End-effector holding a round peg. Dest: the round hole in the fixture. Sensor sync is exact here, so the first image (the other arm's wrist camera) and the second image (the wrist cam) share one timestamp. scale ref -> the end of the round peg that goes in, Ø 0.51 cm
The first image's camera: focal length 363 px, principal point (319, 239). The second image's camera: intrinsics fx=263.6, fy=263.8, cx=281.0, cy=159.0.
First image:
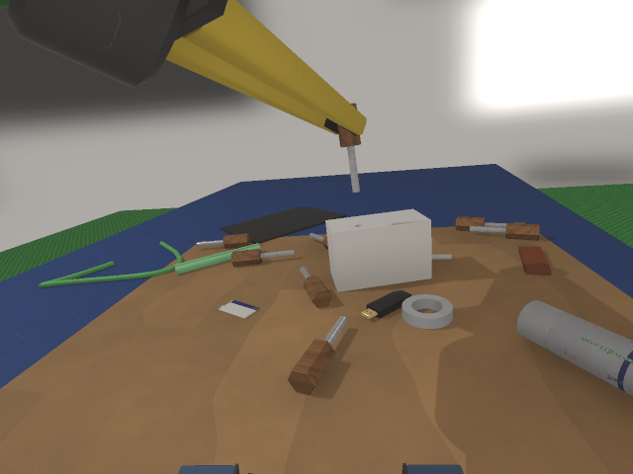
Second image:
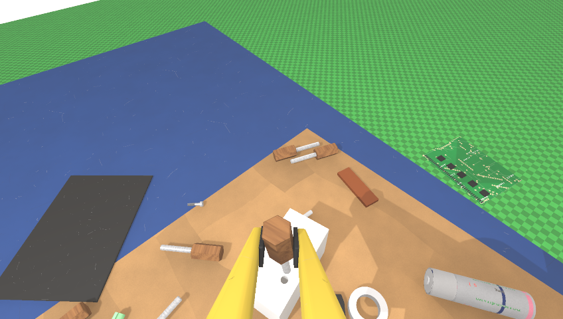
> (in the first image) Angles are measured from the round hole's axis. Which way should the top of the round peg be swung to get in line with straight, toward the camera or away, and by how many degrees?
Toward the camera, 2°

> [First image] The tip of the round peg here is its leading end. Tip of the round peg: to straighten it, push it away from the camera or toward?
Away

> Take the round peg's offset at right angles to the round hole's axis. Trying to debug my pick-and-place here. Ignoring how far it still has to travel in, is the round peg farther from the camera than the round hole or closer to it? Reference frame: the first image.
Closer

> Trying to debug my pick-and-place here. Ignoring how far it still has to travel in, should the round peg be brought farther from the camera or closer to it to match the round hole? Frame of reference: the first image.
Farther

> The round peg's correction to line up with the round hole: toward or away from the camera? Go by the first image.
Away

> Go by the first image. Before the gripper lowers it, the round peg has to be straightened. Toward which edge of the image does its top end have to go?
Right

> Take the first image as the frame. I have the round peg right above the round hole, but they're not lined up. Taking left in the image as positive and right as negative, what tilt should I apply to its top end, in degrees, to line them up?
-3°
